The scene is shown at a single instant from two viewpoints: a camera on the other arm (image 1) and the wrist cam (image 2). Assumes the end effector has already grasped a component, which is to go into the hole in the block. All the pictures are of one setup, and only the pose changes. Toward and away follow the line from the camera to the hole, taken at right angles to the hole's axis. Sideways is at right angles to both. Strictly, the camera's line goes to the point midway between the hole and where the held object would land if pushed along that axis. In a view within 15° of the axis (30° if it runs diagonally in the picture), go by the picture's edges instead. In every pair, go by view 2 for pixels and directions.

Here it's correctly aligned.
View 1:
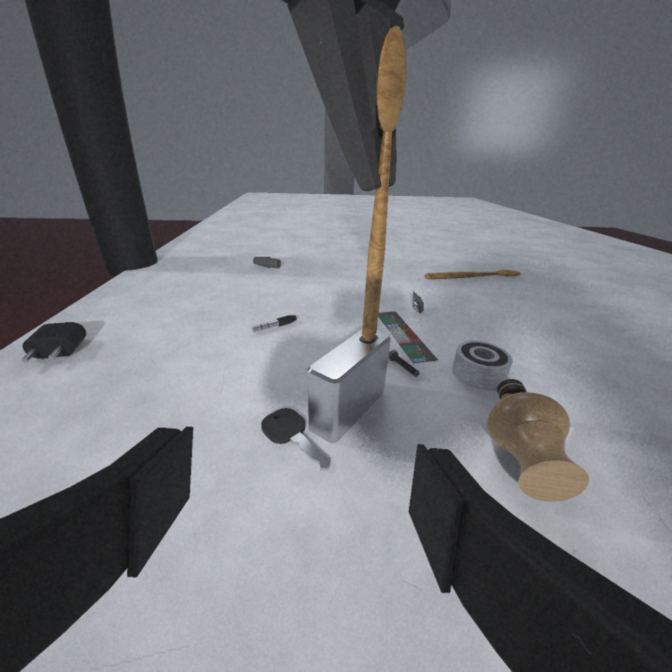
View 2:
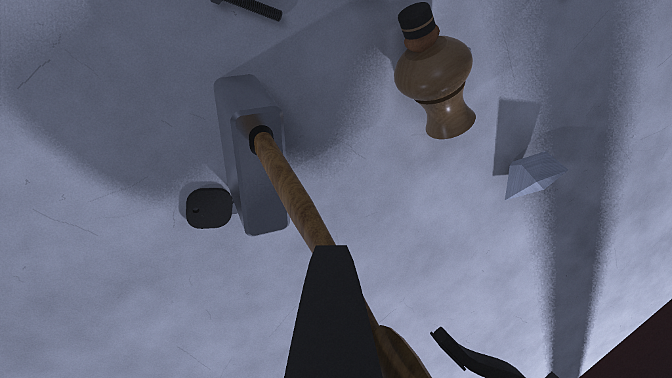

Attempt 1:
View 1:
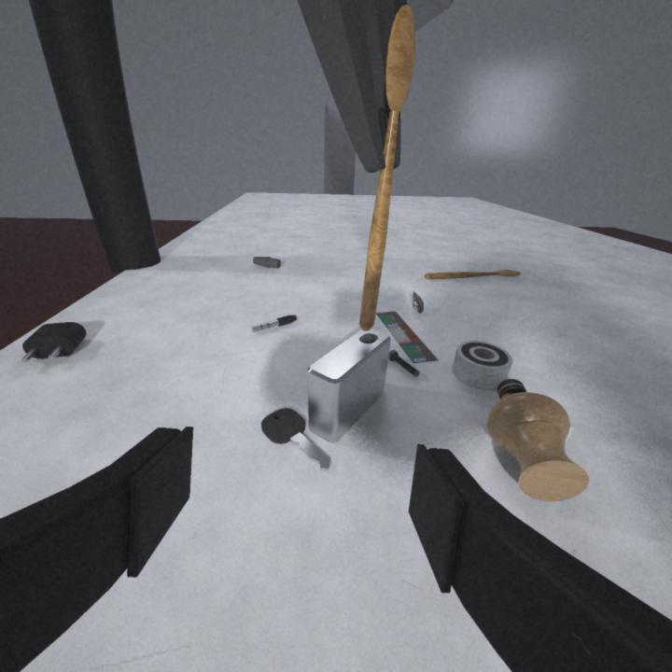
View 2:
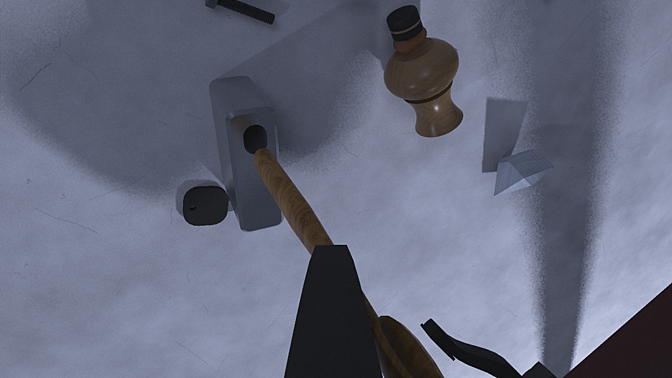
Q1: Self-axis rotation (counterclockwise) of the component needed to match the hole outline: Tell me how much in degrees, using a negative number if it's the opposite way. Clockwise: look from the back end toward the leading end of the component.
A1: 0
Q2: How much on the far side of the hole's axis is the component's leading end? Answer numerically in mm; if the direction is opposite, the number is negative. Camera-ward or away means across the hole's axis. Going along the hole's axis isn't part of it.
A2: 4.8
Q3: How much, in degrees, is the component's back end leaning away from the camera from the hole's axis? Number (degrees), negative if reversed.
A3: -5
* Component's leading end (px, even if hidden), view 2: (261, 157)
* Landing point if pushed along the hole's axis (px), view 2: (256, 149)

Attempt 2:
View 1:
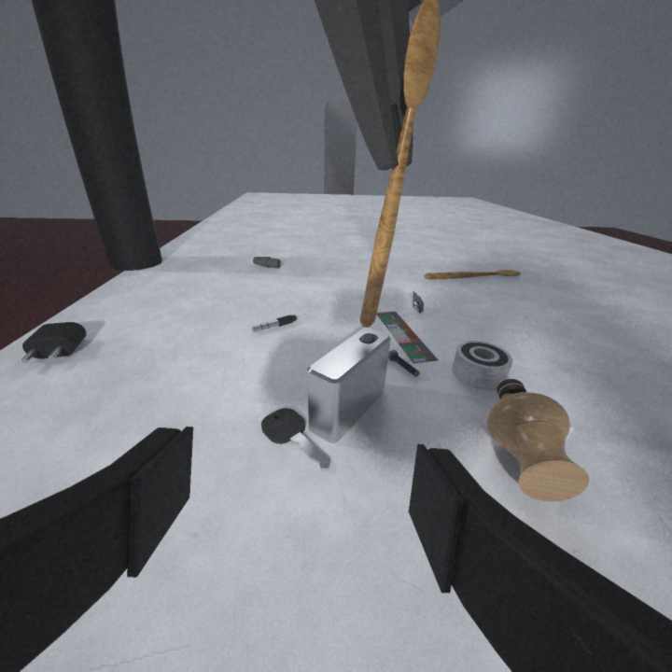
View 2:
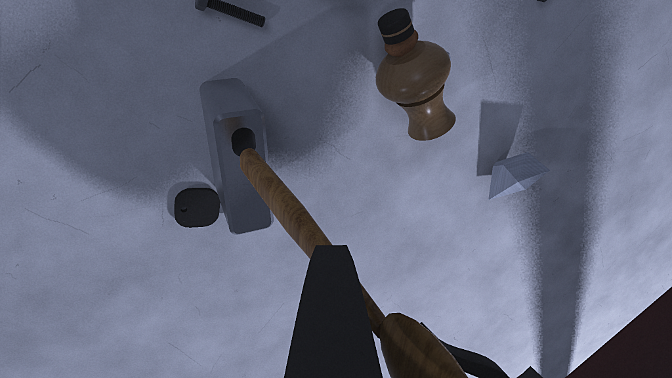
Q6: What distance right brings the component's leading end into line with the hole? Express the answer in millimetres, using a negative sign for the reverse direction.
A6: 2.1
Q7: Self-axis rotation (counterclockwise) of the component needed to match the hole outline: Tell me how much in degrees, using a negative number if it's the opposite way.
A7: 5
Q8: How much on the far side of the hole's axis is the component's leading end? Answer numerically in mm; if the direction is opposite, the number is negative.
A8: 2.3
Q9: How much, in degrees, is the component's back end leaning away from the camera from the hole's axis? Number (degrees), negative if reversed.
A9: -3
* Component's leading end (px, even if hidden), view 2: (246, 158)
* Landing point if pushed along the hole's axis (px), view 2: (241, 148)

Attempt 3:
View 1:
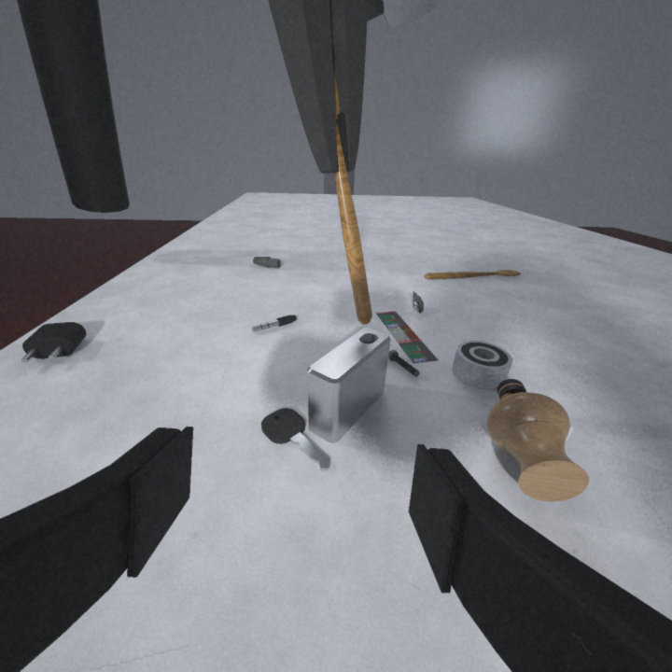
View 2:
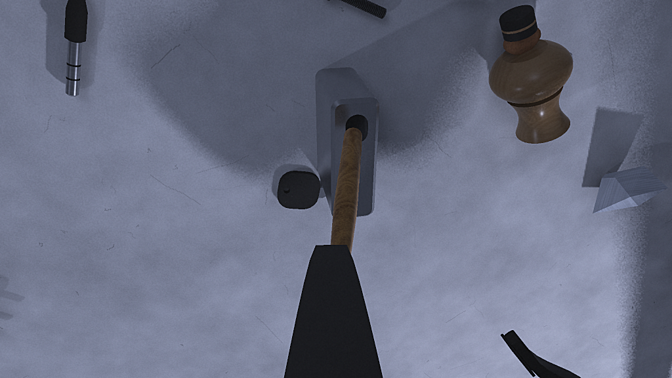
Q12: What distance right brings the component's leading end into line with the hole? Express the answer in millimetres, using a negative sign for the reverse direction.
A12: 3.1
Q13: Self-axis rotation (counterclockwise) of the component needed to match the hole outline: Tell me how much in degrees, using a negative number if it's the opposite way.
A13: 0
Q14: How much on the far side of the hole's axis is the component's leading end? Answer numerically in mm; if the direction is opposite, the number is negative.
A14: -3.2
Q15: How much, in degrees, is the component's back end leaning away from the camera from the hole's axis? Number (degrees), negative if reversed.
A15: -7
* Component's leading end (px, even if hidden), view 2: (353, 136)
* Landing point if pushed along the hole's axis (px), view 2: (348, 127)
